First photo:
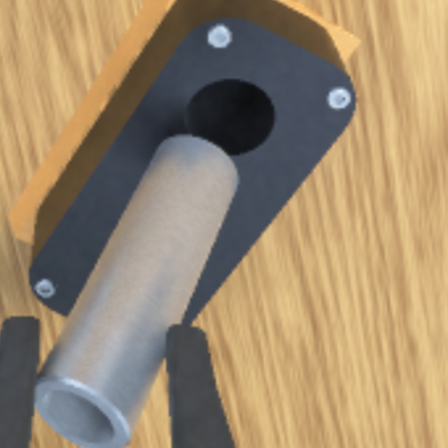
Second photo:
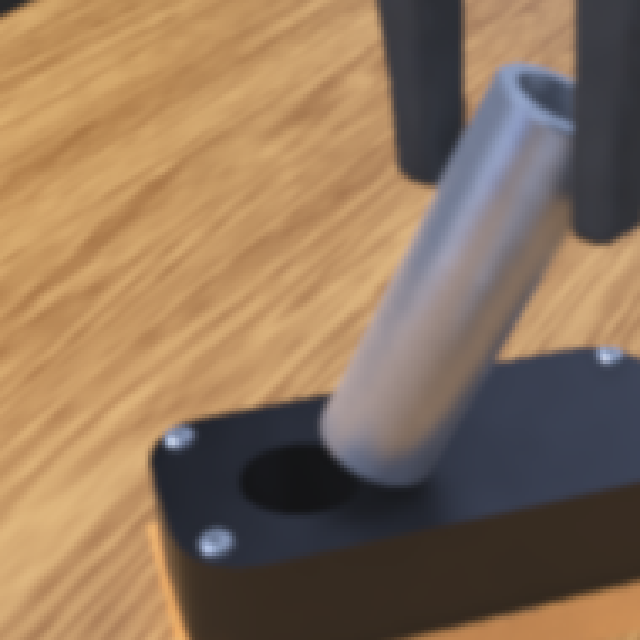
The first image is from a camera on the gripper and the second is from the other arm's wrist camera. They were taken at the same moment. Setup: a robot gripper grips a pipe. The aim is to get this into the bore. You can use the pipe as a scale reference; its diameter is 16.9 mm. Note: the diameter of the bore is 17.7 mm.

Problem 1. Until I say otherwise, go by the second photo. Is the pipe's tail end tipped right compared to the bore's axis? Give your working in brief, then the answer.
Leading end at [378, 440]
50 mm back along its center line: [538, 145]
If it were straight, that would be at [369, 93]
The difference has a component of 163.3 px right
At about 8.39 px/mm, that's 163.3 / 8.39 = 19.5 mm
Its tail end leans asin(19.5 / 50) = 23° that way, so its leading end points left
So: Yes

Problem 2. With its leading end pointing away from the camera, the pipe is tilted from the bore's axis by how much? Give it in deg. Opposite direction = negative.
9

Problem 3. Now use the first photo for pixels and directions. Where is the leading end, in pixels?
[196, 169]

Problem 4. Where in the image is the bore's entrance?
[229, 118]

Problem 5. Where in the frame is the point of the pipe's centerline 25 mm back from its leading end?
[151, 263]

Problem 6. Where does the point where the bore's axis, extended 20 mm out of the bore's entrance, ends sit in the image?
[242, 178]

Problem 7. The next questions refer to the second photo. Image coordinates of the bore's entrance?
[301, 477]

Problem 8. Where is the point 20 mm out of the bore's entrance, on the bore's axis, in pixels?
[292, 353]

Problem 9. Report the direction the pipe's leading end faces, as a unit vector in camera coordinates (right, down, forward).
[-0.38, 0.69, 0.61]

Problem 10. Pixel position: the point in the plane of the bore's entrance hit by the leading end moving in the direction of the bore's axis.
[378, 467]

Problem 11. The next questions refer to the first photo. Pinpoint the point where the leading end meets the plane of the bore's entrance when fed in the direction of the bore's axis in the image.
[194, 155]

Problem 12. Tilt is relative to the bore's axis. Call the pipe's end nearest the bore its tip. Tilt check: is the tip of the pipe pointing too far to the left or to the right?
right

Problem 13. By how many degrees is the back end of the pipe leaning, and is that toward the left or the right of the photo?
24°, toward the left.
